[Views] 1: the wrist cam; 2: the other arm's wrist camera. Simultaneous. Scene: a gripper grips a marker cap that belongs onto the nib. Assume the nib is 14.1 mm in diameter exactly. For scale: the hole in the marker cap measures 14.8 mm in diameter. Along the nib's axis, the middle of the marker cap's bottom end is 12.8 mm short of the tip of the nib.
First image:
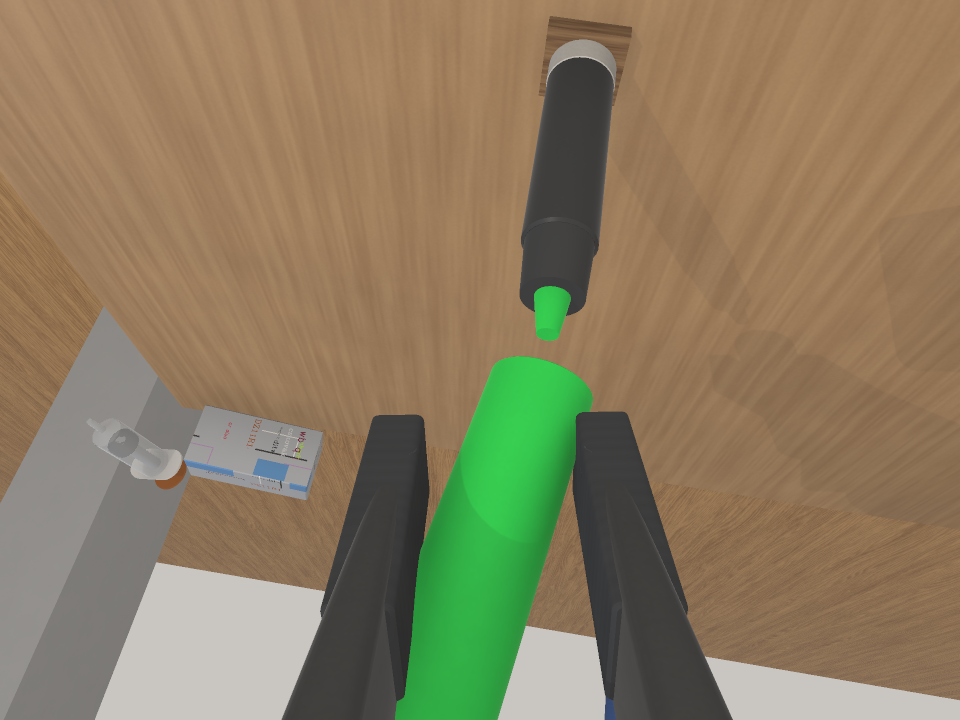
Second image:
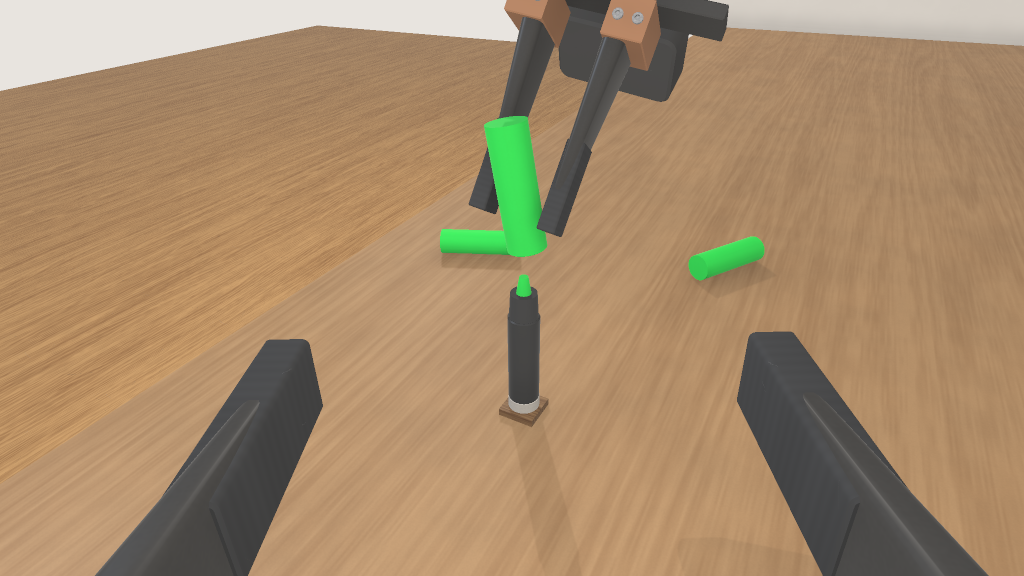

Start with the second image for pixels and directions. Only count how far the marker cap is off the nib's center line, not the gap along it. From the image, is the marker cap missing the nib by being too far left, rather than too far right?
No
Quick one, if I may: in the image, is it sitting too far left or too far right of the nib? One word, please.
right
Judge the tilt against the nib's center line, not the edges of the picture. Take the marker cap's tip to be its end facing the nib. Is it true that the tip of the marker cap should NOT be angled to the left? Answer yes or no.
no
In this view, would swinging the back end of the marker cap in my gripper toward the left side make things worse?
Yes
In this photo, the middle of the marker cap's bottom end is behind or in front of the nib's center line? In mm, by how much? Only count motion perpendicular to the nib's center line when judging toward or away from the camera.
behind, 3.1 mm
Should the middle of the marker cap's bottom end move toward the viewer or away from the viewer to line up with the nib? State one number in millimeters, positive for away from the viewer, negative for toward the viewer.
-3.1
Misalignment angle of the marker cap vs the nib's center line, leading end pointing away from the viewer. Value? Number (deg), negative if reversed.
-5
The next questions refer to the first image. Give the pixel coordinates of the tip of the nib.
(547, 334)
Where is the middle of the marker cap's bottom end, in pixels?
(541, 386)
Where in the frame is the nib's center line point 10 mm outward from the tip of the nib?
(541, 381)
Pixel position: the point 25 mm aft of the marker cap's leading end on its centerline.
(494, 521)
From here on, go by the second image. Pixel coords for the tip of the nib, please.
(523, 276)
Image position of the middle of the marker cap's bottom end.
(527, 248)
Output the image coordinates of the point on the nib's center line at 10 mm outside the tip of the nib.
(523, 257)
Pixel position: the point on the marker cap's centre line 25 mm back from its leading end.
(518, 195)
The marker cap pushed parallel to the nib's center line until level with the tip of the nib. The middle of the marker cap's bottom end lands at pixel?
(527, 273)
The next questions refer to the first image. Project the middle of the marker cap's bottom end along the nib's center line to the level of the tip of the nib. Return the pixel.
(549, 324)
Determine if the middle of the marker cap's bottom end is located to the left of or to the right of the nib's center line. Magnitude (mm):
right, 0.2 mm
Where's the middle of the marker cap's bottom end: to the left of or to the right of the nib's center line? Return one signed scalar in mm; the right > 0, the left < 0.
0.2
